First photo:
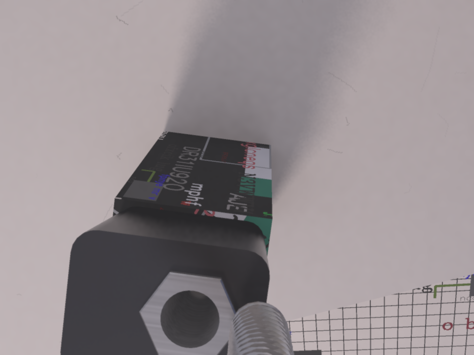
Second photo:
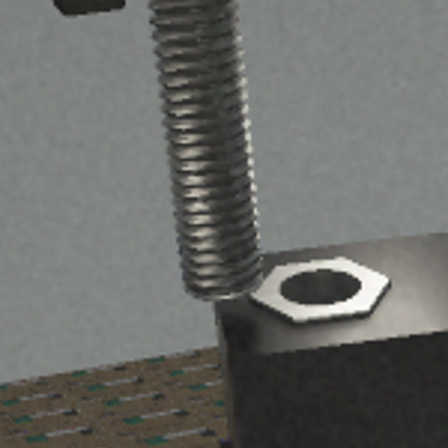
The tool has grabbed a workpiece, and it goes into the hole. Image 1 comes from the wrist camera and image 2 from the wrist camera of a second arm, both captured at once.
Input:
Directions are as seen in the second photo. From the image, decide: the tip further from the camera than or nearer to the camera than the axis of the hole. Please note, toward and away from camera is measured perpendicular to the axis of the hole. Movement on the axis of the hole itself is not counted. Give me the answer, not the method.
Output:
nearer
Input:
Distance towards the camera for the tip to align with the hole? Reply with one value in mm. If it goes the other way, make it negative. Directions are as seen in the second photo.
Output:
-3.5
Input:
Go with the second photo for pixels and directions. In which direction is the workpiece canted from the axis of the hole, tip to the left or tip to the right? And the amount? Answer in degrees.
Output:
0 degrees
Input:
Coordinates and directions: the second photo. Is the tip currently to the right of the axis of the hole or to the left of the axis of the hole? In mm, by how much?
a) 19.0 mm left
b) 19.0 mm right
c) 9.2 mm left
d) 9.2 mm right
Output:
a
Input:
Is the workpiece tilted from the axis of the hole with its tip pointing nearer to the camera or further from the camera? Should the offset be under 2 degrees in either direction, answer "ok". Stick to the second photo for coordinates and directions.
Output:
ok
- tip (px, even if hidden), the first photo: (258, 328)
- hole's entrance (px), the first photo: (189, 319)
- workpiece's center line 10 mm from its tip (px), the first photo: (259, 345)
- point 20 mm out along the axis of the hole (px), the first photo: (179, 352)
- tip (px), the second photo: (223, 285)
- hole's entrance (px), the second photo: (320, 287)
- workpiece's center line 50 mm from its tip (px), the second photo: (194, 23)
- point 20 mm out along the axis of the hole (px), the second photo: (314, 192)
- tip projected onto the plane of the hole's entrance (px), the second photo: (225, 302)
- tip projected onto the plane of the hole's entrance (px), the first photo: (258, 323)
